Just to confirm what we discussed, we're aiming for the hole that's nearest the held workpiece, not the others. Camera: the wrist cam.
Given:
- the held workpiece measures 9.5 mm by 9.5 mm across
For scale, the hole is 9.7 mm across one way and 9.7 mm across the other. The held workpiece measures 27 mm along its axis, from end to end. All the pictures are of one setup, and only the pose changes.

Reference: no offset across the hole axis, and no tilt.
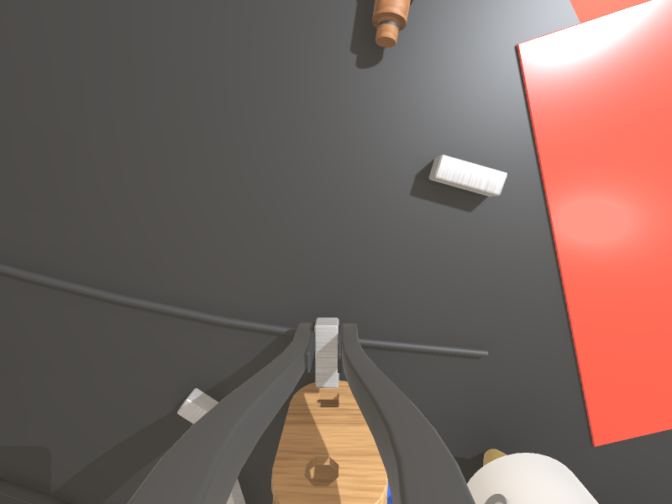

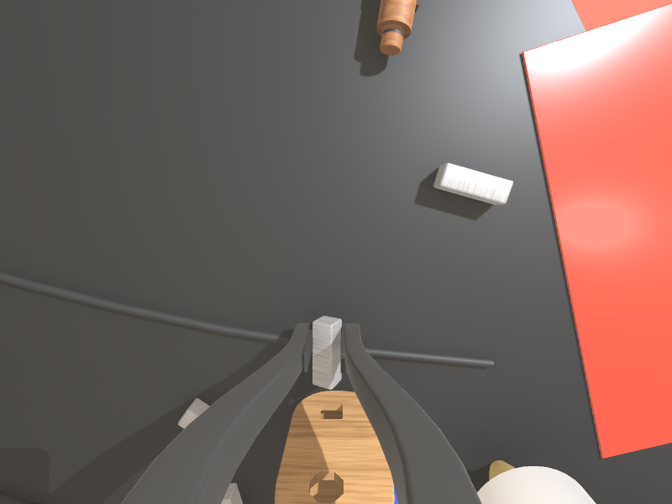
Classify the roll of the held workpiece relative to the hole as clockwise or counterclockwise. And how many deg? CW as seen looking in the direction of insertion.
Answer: Clockwise, 26°
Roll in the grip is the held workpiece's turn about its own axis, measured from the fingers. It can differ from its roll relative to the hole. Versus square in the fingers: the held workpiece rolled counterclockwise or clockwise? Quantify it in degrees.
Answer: Clockwise, 26°
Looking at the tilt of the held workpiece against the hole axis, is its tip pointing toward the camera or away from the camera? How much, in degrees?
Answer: Toward, 2°
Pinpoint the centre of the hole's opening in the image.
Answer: [331, 411]
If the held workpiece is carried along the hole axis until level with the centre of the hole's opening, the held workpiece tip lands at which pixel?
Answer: [327, 408]
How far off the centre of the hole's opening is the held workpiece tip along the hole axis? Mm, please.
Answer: 12.1 mm

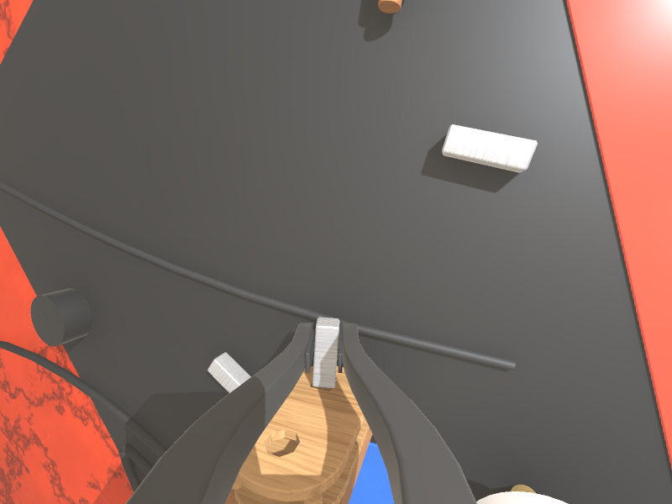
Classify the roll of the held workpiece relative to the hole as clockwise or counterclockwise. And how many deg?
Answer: Counterclockwise, 19°
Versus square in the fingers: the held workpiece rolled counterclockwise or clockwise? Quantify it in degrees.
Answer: 0°
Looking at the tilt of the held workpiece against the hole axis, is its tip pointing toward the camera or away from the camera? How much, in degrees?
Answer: Away, 2°
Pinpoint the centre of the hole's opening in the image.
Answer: [324, 382]
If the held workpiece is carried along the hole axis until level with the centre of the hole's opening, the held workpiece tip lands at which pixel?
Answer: [324, 382]
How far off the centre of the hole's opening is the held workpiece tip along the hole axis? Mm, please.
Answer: 0.5 mm
